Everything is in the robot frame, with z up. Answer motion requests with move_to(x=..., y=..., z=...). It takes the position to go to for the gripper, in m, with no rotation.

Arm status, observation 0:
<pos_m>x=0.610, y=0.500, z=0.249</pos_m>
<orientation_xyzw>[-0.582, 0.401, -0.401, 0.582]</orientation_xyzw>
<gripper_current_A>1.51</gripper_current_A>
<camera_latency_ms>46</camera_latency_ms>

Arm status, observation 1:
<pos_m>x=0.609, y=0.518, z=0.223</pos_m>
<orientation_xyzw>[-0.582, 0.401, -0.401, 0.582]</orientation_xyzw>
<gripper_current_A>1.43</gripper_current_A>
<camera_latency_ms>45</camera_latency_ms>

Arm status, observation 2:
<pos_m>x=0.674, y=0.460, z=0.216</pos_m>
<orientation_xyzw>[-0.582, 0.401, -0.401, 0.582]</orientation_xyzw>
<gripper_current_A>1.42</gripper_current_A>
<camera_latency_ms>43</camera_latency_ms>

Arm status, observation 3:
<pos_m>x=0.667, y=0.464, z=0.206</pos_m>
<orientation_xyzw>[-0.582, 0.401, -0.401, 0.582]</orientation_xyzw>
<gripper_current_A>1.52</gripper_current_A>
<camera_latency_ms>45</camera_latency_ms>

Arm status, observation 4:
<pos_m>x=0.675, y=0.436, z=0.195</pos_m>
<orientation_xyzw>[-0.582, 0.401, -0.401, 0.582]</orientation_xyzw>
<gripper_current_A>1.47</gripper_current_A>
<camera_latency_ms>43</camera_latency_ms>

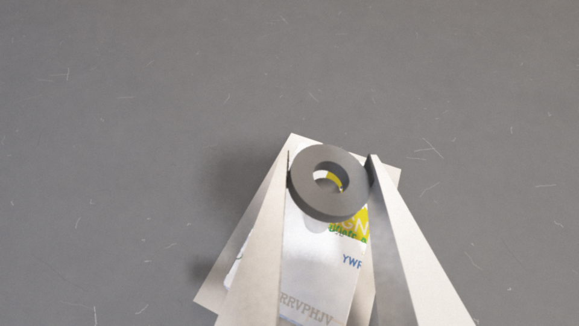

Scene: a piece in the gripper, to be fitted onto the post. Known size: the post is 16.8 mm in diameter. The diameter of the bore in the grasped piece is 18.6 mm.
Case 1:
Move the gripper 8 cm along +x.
move_to(x=0.755, y=0.436, z=0.195)

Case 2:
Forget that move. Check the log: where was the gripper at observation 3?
x=0.667, y=0.464, z=0.206
